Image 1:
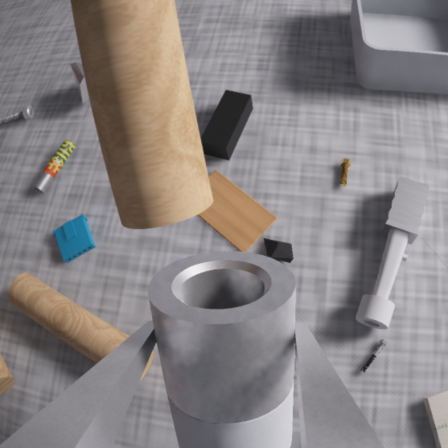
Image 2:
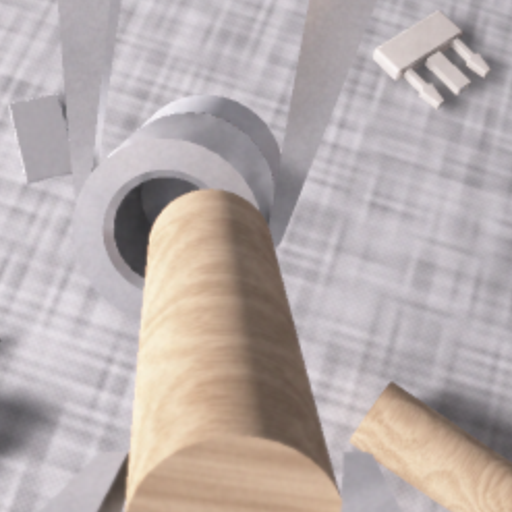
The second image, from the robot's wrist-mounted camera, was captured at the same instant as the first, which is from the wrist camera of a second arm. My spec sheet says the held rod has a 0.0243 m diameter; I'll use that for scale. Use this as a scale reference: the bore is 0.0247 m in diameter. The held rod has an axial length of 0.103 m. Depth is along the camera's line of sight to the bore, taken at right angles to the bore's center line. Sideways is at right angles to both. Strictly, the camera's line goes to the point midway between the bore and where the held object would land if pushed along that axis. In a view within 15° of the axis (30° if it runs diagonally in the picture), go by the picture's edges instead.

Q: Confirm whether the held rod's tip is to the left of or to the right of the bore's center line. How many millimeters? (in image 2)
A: 9.5 mm right
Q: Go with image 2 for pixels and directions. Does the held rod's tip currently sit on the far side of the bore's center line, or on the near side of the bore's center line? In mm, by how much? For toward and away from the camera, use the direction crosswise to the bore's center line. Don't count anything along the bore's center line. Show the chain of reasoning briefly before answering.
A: Image 2: leading end at [210, 249], bore at [166, 234]
Image 1: leading end at [166, 209], bore at [221, 282]
Let g be the gap along the axis, d the offset away from image 2's camera, and s the offset to the right in image 2
s ≈ 9.5 mm
In image 2 it looks -2.0 mm out along the axis: 0.31 g + 0.95 d - 0.06 s = -2.0
In image 1 it looks 19.1 mm out along the axis: 0.88 g + 0.43 d + 0.22 s = 19.1
Solving: g = 23.9 mm, d = -9.3 mm
Answer: 9.3 mm to the near side
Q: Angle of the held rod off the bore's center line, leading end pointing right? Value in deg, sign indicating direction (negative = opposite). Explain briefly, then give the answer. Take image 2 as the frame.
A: Leading end at [210, 249]
50 mm back along its center line: [218, 348]
If it were straight, that would be at [169, 340]
The difference has a component of 47.1 px right
At about 6.58 px/mm, that's 47.1 / 6.58 = 7.2 mm
Its rear end leans asin(7.2 / 50) = 8° that way, so its leading end points left
Answer: -8
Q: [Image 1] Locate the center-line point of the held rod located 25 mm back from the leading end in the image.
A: [144, 113]
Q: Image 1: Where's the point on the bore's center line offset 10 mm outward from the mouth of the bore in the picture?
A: [219, 250]
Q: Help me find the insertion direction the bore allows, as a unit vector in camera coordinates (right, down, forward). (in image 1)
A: [0.00, 0.92, 0.39]
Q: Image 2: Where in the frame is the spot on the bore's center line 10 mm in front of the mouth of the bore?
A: [158, 246]
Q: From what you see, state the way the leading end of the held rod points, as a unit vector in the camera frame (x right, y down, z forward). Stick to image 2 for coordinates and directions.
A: [-0.15, -0.28, 0.95]
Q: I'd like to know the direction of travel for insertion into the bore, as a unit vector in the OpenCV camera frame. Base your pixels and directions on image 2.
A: [0.00, -0.26, 0.97]
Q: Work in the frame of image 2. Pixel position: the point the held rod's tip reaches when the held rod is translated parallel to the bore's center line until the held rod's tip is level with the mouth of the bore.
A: [224, 218]
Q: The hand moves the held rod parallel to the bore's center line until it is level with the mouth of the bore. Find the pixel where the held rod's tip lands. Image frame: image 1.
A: [176, 292]
